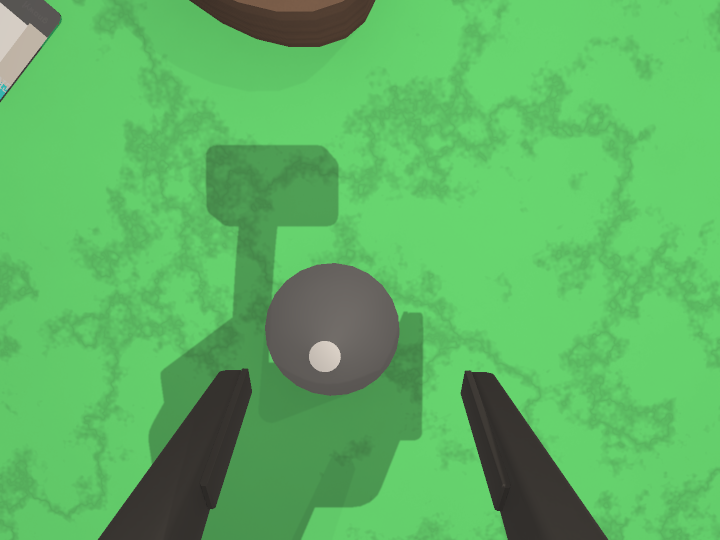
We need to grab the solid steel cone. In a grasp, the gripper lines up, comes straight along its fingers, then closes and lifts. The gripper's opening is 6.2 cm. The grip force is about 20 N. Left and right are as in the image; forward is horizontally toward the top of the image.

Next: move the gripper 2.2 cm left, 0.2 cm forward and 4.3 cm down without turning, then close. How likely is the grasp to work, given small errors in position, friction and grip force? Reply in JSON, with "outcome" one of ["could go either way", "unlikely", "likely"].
{"outcome": "could go either way"}
